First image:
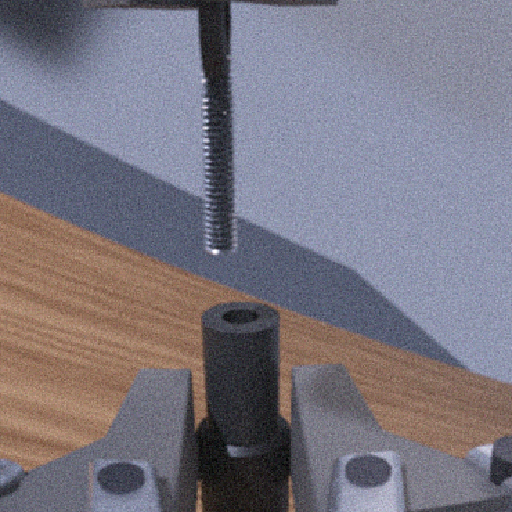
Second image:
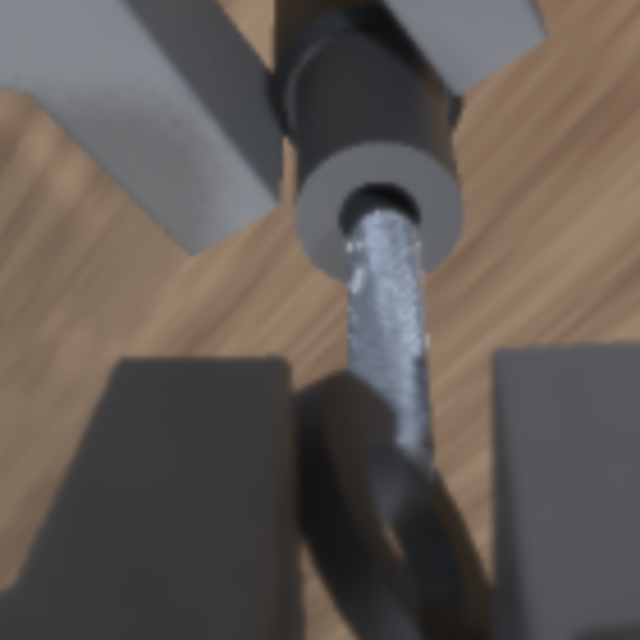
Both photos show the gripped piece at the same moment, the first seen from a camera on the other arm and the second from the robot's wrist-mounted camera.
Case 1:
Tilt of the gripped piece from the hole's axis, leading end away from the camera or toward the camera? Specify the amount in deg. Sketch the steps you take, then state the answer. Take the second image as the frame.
If it were straight, the gripped piece would be seen about 29° from end-on
It's seen about 28° from end-on
Its tail end leans 29 - 28 = 1° toward the camera, so its leading end points away from the camera
Final answer: Away, 1°

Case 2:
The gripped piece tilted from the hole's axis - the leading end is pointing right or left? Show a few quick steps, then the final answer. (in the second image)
Leading end at (384, 241)
30 mm back along its center line: (393, 568)
If it were straight, that would be at (414, 579)
The difference has a component of 20.4 px left
At about 24.1 px/mm, that's 20.4 / 24.1 = 0.8 mm
Its tail end leans asin(0.8 / 30) = 2° that way, so its leading end points right
Final answer: Right

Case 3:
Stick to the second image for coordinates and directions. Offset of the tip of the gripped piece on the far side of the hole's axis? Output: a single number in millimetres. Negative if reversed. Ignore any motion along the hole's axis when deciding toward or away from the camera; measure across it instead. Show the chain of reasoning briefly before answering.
The second image: leading end at (384, 241), hole at (379, 217)
The first image: leading end at (220, 249), hole at (240, 316)
Let g be the gap along the axis, d the offset away from the second image's camera, and s the offset to the right in the second image
s ≈ 0.1 mm
In the second image it looks 1.3 mm out along the axis: 0.48 g + 0.88 d = 1.3
In the first image it looks 8.1 mm out along the axis: 0.91 g + 0.36 d + 0.2 s = 8.1
Solving: g = 10.6 mm, d = -4.3 mm
Final answer: -4.3
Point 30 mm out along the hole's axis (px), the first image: (234, 82)
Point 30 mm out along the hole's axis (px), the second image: (405, 511)
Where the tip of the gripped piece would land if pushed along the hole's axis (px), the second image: (376, 157)
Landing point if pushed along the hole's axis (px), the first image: (223, 328)

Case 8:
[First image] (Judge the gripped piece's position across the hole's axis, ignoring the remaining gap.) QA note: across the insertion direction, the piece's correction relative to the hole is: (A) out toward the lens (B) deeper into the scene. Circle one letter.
B

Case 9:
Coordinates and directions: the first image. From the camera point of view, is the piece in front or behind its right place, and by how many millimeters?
In front, 3.5 mm
